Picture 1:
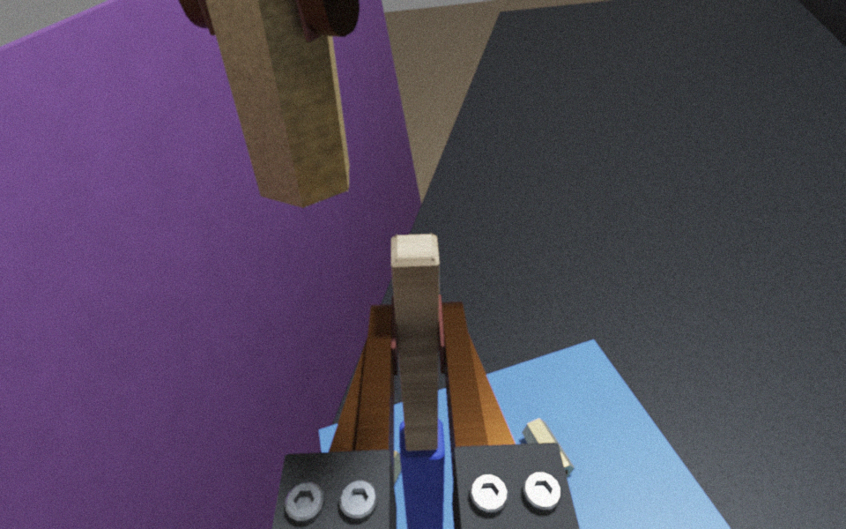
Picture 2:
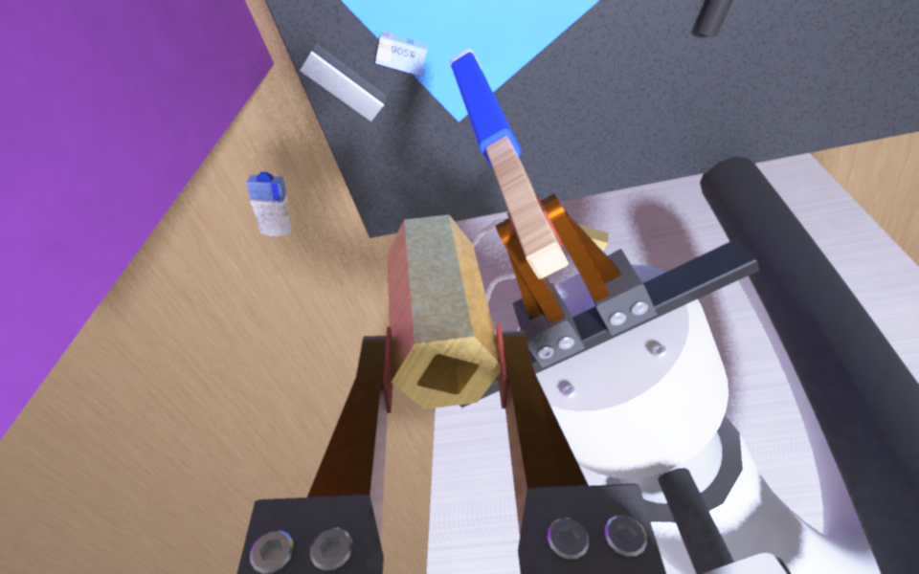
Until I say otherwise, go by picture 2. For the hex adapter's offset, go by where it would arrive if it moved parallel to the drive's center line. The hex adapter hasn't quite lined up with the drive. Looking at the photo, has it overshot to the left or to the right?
It has overshot to the left.
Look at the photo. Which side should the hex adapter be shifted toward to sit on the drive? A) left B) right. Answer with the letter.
B
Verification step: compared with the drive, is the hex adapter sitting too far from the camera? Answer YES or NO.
NO
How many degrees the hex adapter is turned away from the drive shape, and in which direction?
33° counterclockwise
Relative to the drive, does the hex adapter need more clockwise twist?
Yes.
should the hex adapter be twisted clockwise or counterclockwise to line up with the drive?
clockwise
